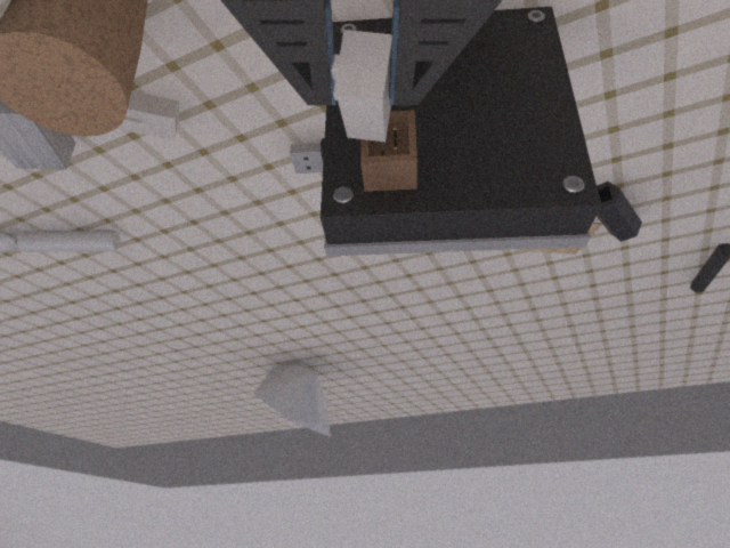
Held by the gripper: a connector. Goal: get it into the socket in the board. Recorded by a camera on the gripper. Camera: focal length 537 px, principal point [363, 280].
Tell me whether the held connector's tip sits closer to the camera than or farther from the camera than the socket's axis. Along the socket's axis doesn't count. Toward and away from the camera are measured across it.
farther

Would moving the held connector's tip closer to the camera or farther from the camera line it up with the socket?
closer

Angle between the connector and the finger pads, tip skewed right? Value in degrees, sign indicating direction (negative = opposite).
+4

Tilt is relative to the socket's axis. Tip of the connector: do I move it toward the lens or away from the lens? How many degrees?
Toward the lens, 22°

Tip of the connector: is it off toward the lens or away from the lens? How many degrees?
Away from the lens, 22°

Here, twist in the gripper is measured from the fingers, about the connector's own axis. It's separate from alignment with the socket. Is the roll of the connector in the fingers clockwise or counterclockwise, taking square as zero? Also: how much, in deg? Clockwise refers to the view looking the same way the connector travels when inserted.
clockwise, 9 degrees

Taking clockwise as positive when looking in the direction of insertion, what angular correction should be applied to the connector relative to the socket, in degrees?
-10°

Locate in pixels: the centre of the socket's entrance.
[388, 135]

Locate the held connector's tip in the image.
[370, 116]

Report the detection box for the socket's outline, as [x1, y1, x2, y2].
[368, 115, 409, 156]

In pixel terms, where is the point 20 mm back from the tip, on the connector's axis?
[364, 72]

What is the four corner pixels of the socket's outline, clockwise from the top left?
[368, 118], [407, 115], [409, 154], [368, 156]

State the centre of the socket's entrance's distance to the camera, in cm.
12.7 cm

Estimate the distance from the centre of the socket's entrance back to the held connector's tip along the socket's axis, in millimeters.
3.7 mm

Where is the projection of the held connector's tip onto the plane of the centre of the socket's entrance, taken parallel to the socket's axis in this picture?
[371, 128]
